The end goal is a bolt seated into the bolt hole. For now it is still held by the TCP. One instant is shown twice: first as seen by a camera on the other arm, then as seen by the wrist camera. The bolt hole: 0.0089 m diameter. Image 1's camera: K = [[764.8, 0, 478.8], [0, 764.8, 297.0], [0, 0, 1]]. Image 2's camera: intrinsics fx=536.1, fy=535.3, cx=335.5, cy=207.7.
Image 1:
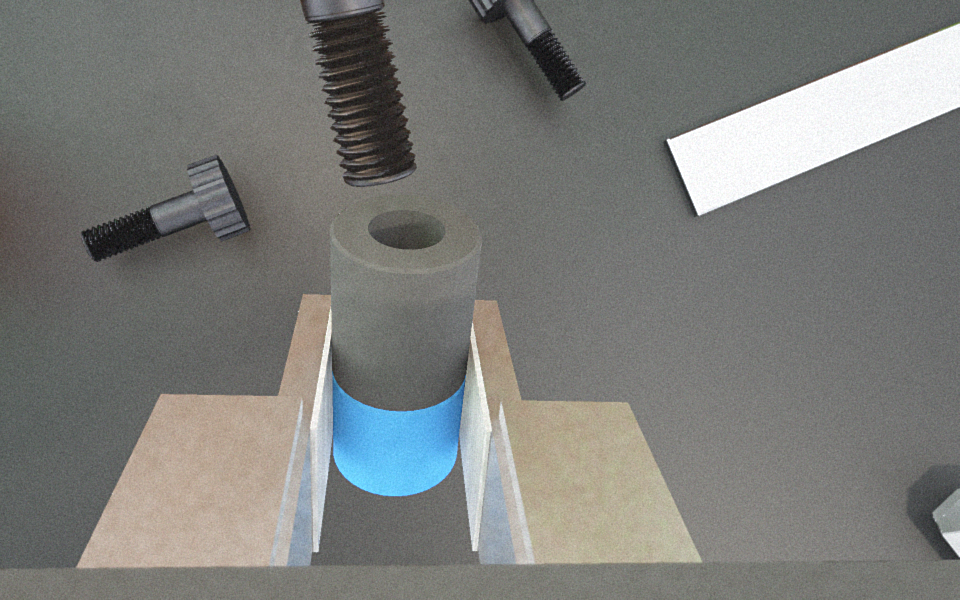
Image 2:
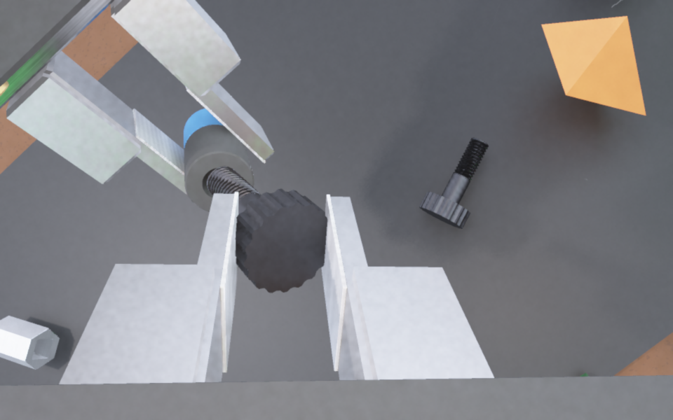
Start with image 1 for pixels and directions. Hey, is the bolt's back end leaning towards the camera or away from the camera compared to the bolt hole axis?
Away
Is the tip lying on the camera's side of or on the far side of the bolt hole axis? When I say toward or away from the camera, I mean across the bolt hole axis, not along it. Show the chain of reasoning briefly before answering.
Image 1: tip at (380,175), bolt hole at (406,229)
Image 2: tip at (222,181), bolt hole at (220,183)
Let g be the gap along the axis, d the offset away from image 1's camera, and s the offset to the right in image 1
s ≈ -3.1 mm
In image 1 it looks 5.4 mm out along the axis: 0.86 g + 0.51 d + 0.01 s = 5.4
In image 2 it looks 0.6 mm across the axis (right is positive): 0.58 d - 0.81 s = 0.6
Solving: g = 8.3 mm, d = -3.3 mm
So: Camera's side
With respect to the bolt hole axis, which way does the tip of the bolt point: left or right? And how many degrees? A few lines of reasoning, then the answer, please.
Tip at (380,175)
10 mm back along its center line: (359,78)
If it were straight, that would be at (383,82)
The difference has a component of 24.7 px left
At about 10.34 px/mm, that's 24.7 / 10.34 = 2.4 mm
Its back end leans asin(2.4 / 10) = 14° that way, so its tip points right
So: Right, 14 degrees
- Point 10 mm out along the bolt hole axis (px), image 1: (411,148)
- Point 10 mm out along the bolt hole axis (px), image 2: (222,201)
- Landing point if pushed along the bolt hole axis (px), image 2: (219,167)
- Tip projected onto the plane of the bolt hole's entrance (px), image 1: (379,242)
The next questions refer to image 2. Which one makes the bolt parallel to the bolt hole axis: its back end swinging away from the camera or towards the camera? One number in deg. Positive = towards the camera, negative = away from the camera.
1
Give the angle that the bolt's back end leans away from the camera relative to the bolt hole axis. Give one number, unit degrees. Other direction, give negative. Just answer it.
1
